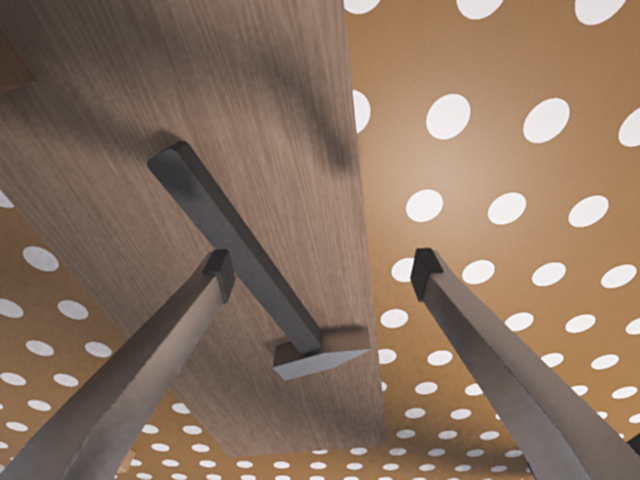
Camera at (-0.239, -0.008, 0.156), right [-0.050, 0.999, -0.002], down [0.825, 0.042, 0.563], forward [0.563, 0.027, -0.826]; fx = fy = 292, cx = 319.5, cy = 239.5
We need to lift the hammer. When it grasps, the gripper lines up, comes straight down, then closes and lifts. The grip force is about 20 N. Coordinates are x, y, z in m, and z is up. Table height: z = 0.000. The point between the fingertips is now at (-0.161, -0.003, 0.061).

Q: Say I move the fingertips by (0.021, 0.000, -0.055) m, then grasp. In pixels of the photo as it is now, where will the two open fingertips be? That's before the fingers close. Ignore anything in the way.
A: (259, 234) and (381, 233)

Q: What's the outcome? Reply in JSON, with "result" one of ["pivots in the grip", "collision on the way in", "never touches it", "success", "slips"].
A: {"result": "collision on the way in"}

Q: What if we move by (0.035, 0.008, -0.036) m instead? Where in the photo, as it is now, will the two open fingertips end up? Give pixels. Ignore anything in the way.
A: (269, 272) and (396, 271)

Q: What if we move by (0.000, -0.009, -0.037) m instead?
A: (233, 219) and (376, 218)

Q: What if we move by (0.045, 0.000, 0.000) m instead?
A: (243, 333) and (391, 333)

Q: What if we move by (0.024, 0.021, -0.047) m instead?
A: (293, 247) and (418, 246)
